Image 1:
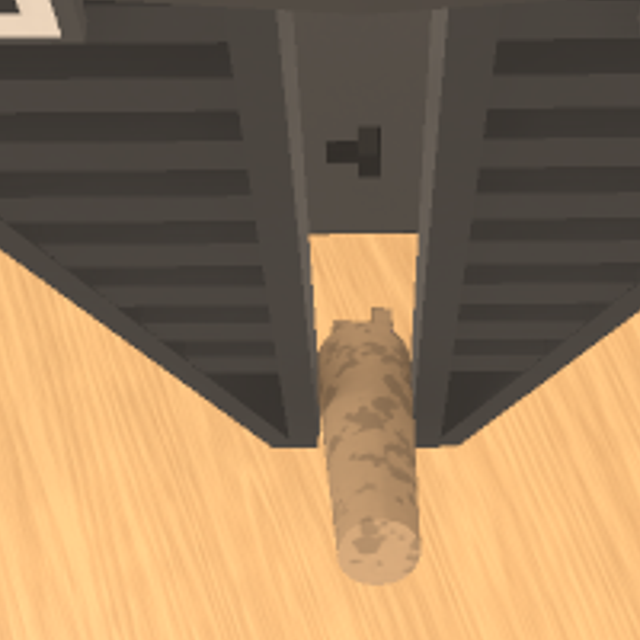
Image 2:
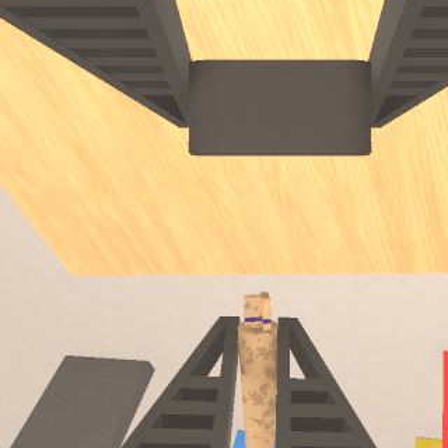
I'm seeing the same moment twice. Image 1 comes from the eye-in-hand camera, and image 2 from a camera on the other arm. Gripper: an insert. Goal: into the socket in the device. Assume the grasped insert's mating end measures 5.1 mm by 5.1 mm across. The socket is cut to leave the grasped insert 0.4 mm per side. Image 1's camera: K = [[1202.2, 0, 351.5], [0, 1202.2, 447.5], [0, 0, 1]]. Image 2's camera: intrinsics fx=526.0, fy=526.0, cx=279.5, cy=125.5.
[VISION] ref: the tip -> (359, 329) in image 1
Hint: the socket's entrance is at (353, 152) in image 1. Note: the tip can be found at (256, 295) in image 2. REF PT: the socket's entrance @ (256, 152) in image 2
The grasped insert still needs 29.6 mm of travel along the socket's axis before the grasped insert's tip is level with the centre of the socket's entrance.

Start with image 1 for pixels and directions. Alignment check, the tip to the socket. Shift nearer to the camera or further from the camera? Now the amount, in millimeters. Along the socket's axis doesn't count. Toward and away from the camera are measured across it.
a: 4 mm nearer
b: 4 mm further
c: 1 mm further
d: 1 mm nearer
a
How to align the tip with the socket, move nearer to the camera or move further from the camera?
nearer
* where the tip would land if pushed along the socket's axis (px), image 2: (256, 151)
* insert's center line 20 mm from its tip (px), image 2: (259, 393)
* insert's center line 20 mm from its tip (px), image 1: (371, 463)
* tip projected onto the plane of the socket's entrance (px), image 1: (353, 189)
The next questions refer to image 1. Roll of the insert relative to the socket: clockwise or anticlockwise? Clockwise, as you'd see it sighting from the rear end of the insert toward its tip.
clockwise
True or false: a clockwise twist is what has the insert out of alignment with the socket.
True
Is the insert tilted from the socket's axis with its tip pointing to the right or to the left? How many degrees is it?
1° left
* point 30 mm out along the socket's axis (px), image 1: (359, 289)
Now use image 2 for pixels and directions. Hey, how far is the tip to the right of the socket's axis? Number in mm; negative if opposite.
0
